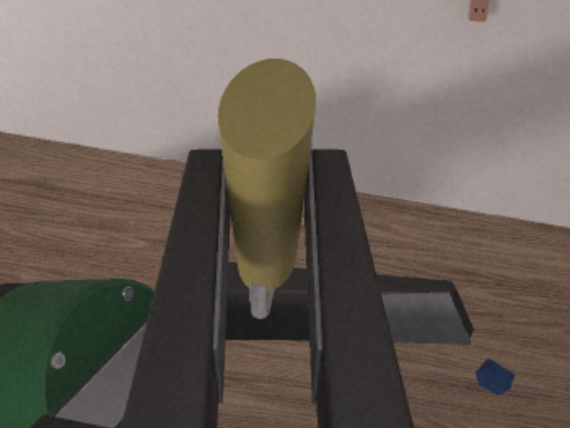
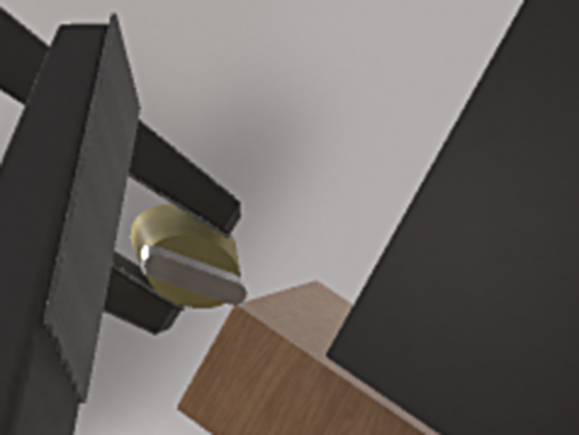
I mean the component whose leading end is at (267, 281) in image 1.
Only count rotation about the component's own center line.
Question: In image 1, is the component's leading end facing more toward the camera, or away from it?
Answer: away
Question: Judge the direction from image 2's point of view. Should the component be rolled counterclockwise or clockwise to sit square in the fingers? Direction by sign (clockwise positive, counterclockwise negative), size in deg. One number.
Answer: 12
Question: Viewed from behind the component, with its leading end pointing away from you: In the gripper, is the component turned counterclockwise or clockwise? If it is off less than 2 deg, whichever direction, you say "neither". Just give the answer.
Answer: clockwise
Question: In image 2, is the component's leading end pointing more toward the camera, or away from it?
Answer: toward
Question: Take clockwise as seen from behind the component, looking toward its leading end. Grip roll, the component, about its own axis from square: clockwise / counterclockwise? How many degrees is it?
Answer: clockwise, 12 deg
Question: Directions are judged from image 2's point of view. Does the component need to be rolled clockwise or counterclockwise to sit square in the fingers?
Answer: clockwise
